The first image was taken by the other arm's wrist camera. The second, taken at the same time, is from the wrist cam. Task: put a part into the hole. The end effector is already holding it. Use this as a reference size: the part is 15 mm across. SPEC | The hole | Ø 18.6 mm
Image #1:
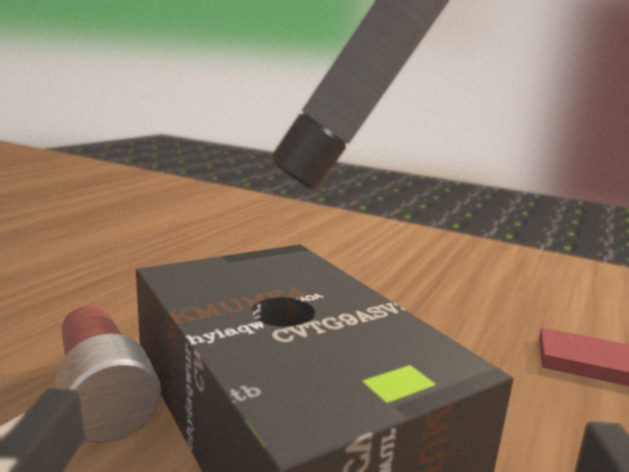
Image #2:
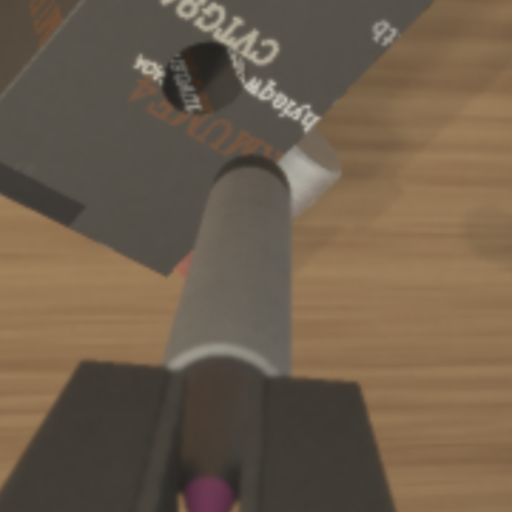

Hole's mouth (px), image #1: (283,311)
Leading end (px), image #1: (292,175)
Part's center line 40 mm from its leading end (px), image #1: (383,42)
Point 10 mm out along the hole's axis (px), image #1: (284,279)
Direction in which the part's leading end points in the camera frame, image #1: [-0.57, 0.80, 0.17]
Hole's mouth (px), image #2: (204,79)
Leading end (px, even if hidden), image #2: (251,192)
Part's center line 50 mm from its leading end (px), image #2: (242,256)
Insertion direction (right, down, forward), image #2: [-0.21, -0.59, 0.78]
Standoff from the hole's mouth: 40 mm
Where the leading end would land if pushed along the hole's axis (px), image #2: (205,75)
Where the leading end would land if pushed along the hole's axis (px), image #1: (286,311)

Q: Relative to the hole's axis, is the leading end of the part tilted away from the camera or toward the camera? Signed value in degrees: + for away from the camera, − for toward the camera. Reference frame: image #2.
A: 32

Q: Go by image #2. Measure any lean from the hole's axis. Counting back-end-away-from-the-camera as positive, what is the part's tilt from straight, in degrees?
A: -32 degrees

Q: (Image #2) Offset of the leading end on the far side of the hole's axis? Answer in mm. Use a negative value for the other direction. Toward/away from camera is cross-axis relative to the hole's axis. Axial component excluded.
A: -1

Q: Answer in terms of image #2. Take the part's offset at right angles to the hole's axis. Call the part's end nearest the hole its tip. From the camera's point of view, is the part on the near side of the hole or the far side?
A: The near side.
